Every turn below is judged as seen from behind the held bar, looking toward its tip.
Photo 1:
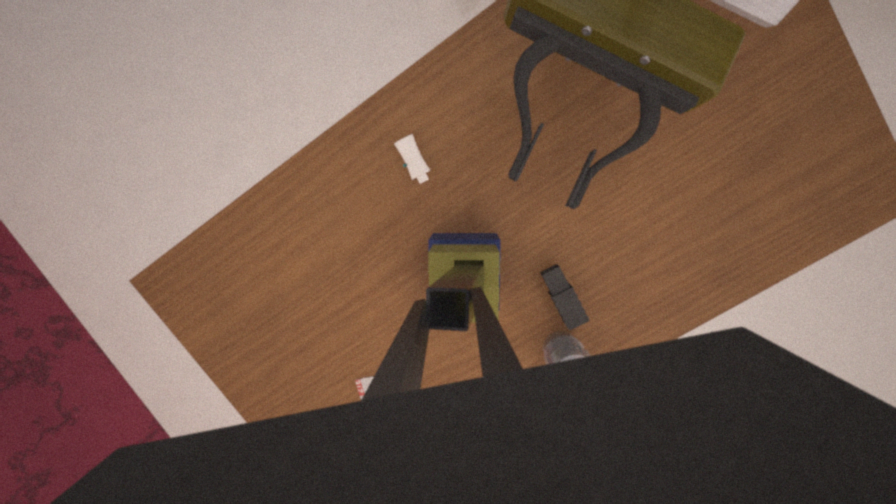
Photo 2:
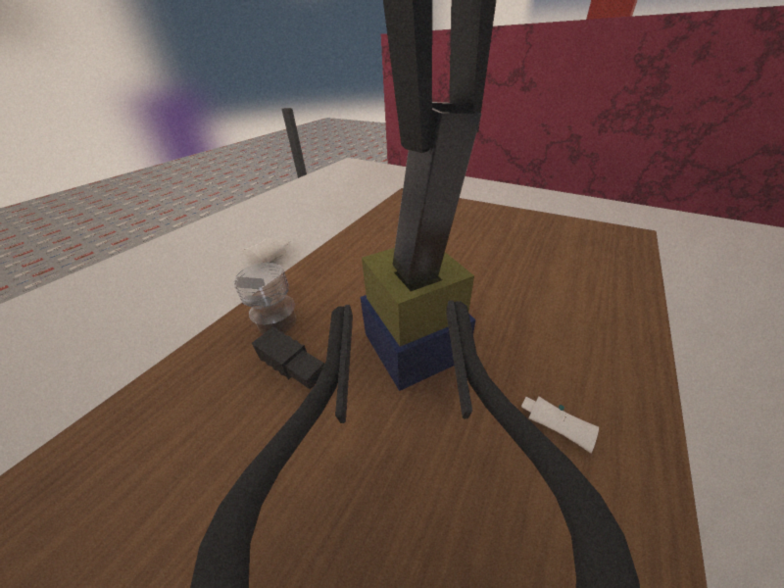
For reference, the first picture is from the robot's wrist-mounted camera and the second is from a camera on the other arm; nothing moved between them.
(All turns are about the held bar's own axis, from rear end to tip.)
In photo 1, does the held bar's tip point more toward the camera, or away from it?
Away

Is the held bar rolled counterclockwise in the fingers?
No
